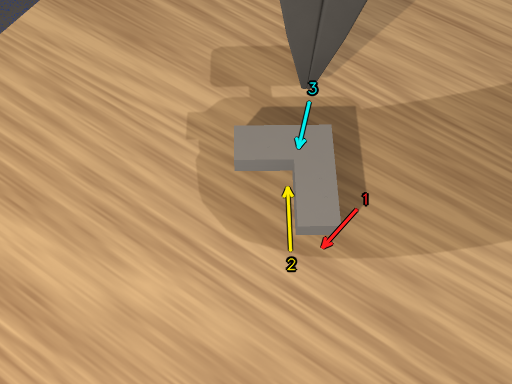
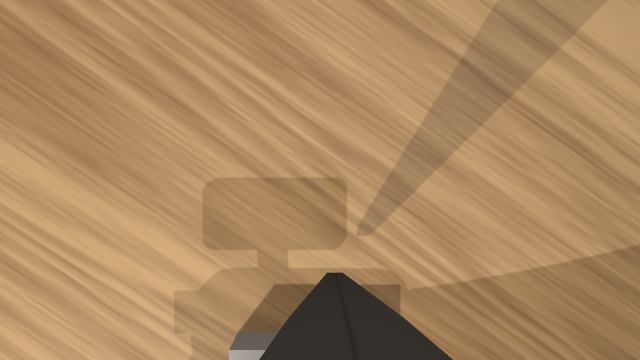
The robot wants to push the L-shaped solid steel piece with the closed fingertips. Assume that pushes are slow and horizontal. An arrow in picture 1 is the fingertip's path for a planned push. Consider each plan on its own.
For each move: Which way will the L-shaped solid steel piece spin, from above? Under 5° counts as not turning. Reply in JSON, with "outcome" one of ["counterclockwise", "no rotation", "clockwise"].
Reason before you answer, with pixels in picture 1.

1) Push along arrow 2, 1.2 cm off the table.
Center of mass: [295, 167]
Path: [290, 250] to [287, 188]
Looking along the push, its line passes 0.7 cm left of the center of mass.
The fingertip meets that side 87° from head-on, so it slides along it, and the force ends up near the center of mass.
Answer: {"outcome": "no rotation"}

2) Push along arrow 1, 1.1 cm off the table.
Center of mass: [295, 167]
Path: [356, 209] to [323, 246]
Looking along the push, its line passes 5.3 cm left of the center of mass.
Pushing on the left turns it clockwise.
Answer: {"outcome": "clockwise"}
